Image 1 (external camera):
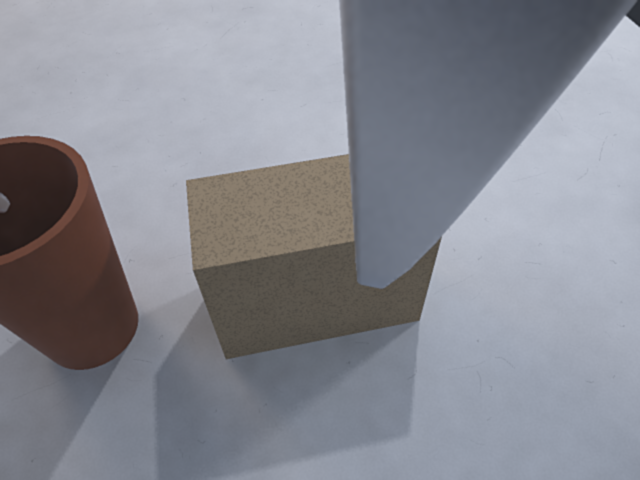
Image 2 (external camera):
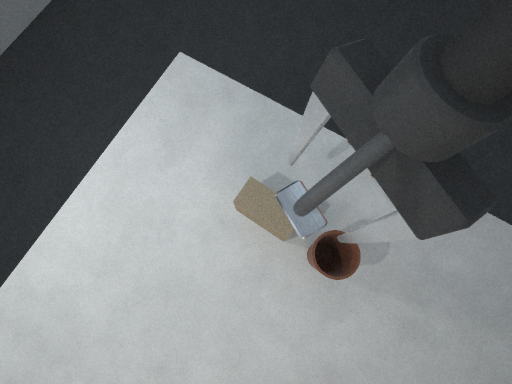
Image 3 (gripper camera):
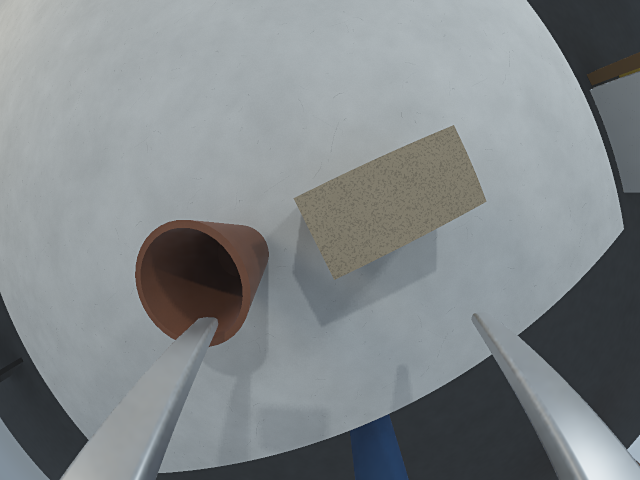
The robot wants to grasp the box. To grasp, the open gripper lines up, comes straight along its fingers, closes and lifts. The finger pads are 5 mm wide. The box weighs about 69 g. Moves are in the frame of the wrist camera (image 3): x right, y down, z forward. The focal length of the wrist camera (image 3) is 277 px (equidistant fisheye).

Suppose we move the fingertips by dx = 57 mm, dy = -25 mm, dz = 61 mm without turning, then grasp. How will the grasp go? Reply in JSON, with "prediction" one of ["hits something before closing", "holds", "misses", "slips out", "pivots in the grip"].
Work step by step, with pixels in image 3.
Open fingertips: (346, 253) and (497, 251)
Their height above the table: 37 mm
Way in: a finger hits the box at (338, 276).
Answer: {"prediction": "hits something before closing"}

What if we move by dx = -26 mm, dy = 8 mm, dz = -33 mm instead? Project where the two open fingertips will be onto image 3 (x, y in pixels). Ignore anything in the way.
(120, 361) and (448, 377)

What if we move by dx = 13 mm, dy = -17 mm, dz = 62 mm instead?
(273, 266) and (442, 264)

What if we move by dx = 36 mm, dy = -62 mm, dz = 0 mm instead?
(306, 165) and (531, 179)

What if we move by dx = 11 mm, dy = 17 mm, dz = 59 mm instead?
(269, 322) and (437, 318)

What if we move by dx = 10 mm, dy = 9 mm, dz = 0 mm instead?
(241, 343) and (487, 333)

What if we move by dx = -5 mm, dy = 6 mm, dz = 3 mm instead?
(211, 331) and (457, 328)

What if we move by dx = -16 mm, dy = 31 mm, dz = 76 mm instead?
(237, 332) and (390, 333)

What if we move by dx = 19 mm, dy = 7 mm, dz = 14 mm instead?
(270, 330) and (488, 320)
